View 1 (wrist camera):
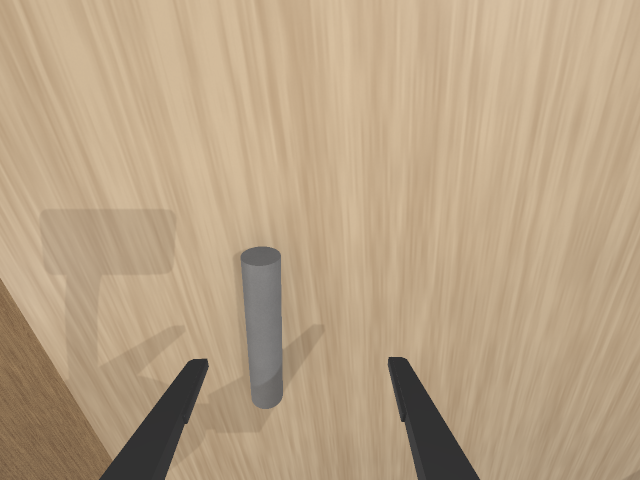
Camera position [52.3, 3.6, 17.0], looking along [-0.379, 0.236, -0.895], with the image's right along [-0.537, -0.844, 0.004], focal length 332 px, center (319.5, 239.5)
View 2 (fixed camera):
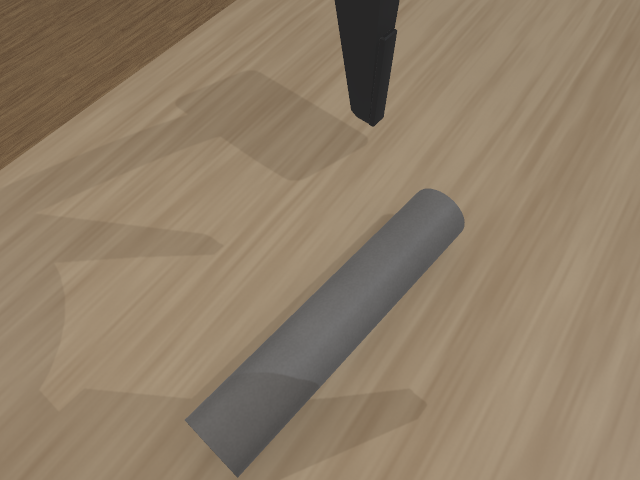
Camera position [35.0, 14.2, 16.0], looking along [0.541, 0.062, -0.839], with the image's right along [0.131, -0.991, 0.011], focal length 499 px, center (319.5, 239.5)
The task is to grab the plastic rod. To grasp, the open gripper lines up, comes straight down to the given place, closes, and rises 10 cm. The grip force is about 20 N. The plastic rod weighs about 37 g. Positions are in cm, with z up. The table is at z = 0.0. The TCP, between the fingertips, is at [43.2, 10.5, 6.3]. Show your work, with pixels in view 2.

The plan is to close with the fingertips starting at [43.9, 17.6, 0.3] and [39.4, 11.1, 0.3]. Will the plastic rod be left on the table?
Open fingertips: [255, 261] and [432, 412]
Their height above the table: 0.3 cm
Way in: clear.
The fingers overlap it by 1.9 cm from their tips.
Width at the pads: 2.1 cm
Once gripped, the pads press on it head-on.
Weight: about 37 g
Center of mass: [340, 314], 0.3 cm horizontally from the middle of where it's gripped
The pads can hold that.
Answer: No
